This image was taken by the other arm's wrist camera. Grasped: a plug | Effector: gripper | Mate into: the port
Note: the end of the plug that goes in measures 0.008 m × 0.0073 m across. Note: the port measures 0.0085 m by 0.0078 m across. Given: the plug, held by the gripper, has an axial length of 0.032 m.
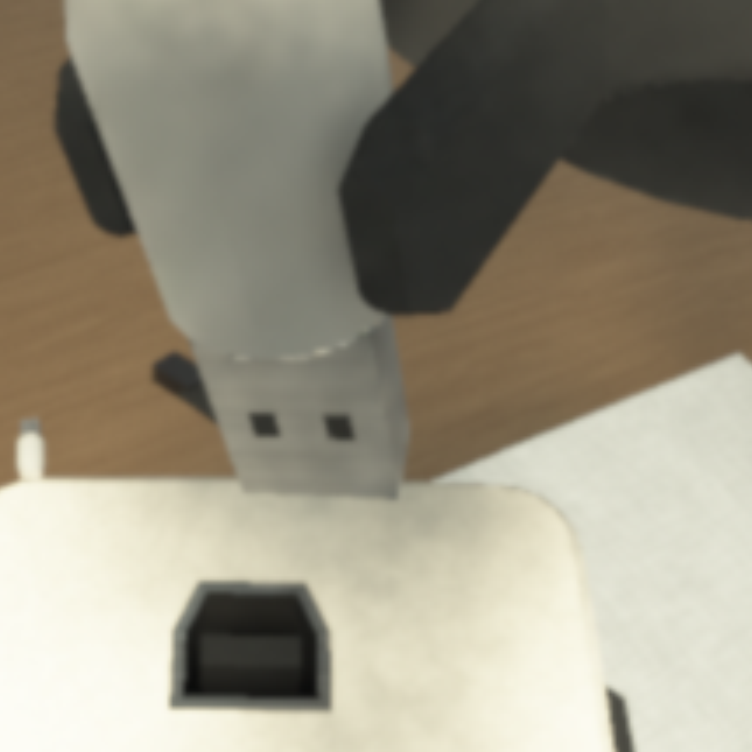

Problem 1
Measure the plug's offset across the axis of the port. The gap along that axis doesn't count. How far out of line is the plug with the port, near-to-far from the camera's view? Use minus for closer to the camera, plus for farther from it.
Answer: +2.0 mm

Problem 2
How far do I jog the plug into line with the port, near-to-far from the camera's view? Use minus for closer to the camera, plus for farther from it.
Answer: -2.0 mm

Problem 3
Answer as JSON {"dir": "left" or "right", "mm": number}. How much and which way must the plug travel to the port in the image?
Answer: {"dir": "left", "mm": 3.9}

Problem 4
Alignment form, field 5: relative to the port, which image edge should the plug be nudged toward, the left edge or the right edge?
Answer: Left edge

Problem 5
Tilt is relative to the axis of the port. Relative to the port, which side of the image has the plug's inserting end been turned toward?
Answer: Right

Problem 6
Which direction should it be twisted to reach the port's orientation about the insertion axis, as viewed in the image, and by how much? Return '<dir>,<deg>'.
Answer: counterclockwise,11.0

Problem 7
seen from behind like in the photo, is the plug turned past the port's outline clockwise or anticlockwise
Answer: clockwise

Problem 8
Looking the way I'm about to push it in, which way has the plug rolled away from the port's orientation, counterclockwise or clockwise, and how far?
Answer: Clockwise, 11.0°.
